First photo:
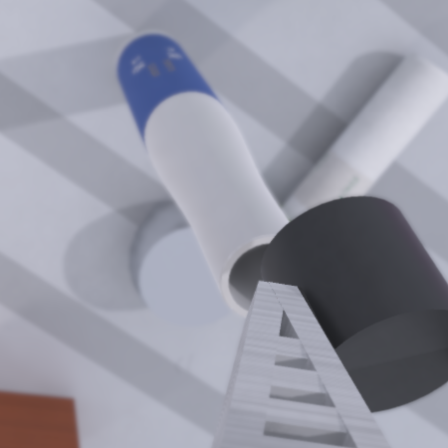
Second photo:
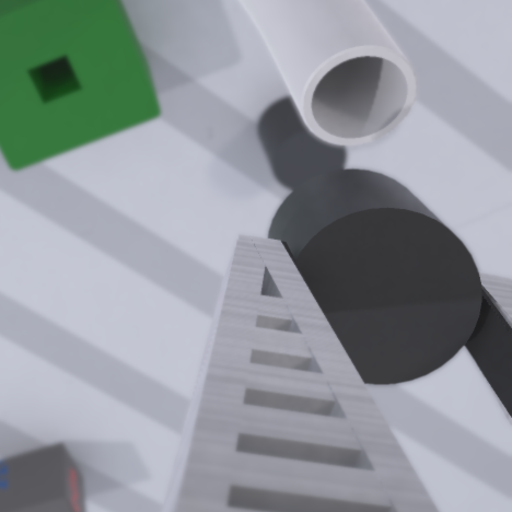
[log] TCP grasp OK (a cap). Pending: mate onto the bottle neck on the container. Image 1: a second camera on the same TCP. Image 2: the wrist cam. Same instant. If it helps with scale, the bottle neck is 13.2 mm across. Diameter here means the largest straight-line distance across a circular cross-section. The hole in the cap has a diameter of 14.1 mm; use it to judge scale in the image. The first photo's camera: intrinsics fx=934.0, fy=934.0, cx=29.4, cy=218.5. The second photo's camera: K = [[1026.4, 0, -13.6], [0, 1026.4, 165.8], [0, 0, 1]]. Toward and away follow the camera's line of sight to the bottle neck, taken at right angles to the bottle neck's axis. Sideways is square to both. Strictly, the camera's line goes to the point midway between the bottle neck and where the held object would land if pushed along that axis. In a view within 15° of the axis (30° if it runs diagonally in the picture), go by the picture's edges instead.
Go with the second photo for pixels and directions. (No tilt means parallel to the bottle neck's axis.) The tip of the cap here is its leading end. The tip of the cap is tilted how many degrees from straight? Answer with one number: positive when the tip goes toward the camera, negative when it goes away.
-22°

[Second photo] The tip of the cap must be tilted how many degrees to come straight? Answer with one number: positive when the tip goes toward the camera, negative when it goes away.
+22°

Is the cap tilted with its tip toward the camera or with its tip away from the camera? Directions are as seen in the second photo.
It's tilted 22° with its tip away from the camera.

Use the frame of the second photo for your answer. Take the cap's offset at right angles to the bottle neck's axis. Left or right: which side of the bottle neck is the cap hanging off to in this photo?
left

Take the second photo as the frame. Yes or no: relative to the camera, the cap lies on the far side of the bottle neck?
Yes
